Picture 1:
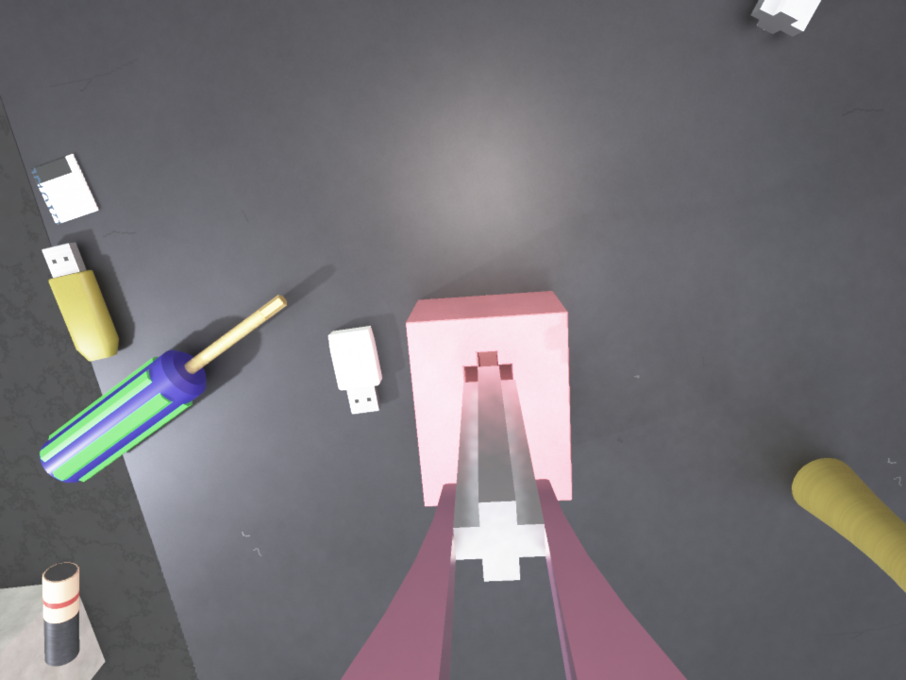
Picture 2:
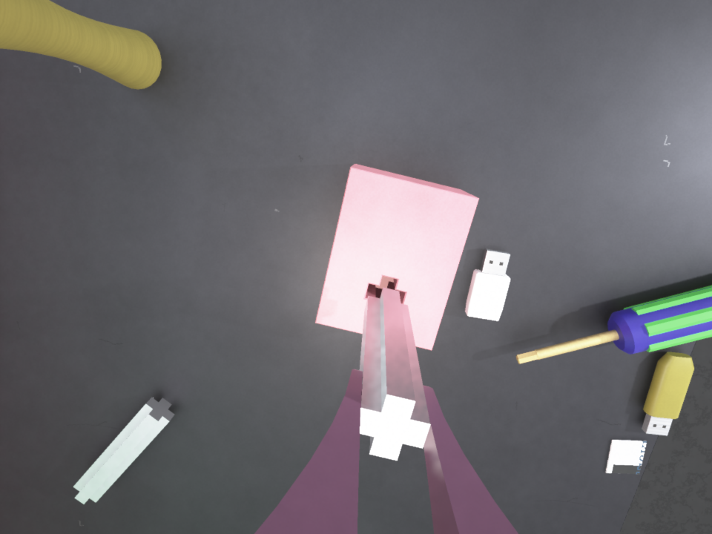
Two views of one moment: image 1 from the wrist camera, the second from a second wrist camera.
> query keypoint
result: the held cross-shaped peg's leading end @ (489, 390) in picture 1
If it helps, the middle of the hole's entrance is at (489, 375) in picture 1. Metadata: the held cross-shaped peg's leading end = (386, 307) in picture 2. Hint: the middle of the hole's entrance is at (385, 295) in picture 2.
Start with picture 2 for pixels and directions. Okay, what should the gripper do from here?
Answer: It's lined up and straight, so slide it straight in.
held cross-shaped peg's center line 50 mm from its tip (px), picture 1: (494, 465)
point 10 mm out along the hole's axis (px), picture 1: (489, 384)
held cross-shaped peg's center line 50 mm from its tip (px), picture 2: (388, 367)
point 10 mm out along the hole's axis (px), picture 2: (385, 303)
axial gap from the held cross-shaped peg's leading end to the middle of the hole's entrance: 16 mm
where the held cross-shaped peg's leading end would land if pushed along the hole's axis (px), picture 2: (385, 295)
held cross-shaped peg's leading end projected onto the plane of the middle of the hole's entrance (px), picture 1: (489, 375)
